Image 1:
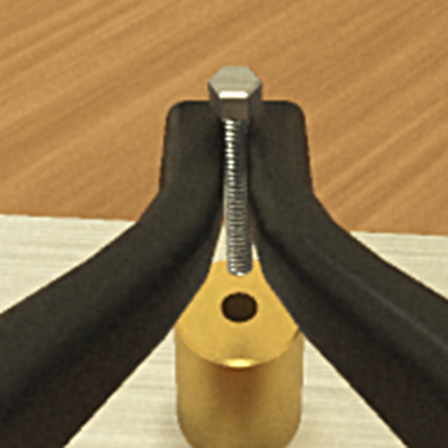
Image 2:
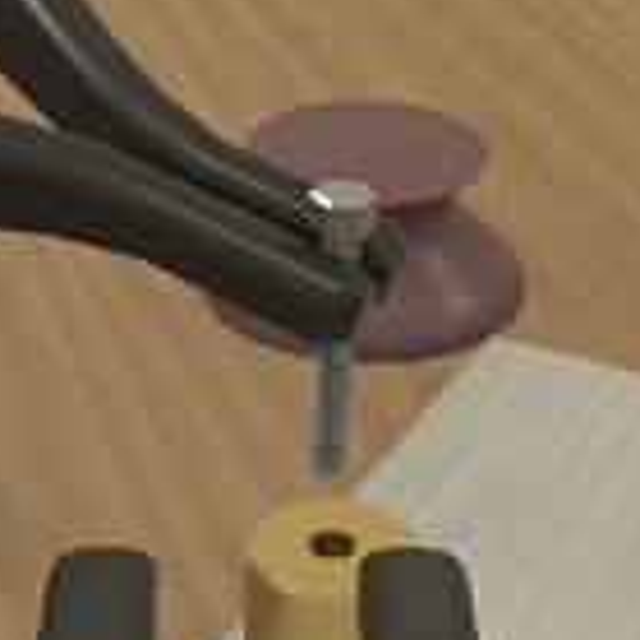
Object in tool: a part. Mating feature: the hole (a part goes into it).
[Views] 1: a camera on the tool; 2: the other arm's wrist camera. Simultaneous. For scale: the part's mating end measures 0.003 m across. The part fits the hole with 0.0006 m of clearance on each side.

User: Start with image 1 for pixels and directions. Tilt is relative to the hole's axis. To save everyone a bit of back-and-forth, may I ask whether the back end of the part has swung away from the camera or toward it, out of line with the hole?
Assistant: Away
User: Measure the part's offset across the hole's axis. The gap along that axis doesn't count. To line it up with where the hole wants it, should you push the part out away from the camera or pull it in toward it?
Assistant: Push out
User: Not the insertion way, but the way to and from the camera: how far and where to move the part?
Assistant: 0.6 mm farther from the camera
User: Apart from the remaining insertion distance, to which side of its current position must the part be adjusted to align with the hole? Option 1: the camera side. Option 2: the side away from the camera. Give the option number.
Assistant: 2
